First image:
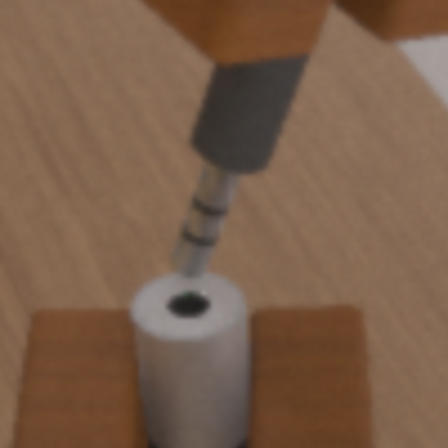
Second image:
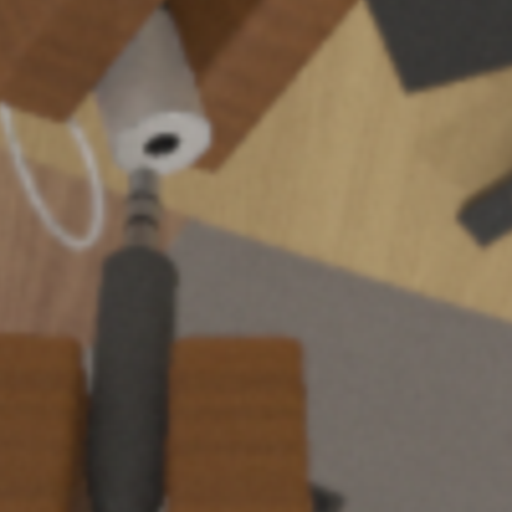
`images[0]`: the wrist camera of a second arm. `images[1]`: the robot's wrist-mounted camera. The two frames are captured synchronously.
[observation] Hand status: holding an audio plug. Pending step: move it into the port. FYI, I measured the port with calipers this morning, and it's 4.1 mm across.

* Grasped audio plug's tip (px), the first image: (186, 270)
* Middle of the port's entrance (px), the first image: (188, 305)
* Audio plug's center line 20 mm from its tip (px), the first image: (249, 94)
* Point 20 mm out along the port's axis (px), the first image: (174, 122)
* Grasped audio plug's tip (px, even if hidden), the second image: (145, 175)
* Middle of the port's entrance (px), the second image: (161, 144)
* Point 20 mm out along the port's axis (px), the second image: (214, 305)
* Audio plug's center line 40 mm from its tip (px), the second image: (126, 487)
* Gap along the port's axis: 1.4 mm
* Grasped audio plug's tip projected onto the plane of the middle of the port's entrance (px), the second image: (142, 165)
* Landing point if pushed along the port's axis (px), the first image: (187, 282)
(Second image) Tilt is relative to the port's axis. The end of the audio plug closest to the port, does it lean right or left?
It leans right.
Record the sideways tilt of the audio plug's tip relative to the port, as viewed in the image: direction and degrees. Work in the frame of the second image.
Right, 13.8°
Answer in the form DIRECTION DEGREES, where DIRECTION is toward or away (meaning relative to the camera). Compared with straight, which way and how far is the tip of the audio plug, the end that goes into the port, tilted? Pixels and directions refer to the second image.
away 14.2
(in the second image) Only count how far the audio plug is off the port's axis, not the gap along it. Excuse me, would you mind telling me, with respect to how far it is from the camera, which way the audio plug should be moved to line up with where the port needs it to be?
Nearer the camera
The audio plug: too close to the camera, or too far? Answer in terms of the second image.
Too far
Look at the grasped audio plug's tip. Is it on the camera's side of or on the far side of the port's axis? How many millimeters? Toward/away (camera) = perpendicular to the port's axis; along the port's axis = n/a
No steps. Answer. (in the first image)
Far side, 3.6 mm
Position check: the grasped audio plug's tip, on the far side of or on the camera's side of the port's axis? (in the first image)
Far side
